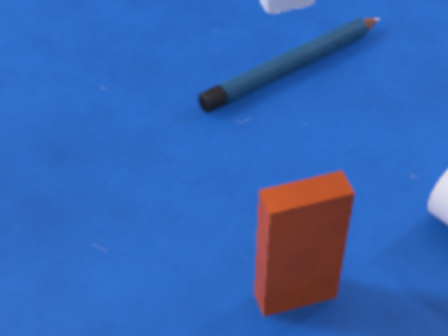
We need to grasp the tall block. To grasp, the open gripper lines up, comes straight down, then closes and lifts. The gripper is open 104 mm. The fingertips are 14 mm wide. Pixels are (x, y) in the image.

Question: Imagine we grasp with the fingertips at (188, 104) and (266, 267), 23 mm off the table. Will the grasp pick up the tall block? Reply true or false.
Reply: false
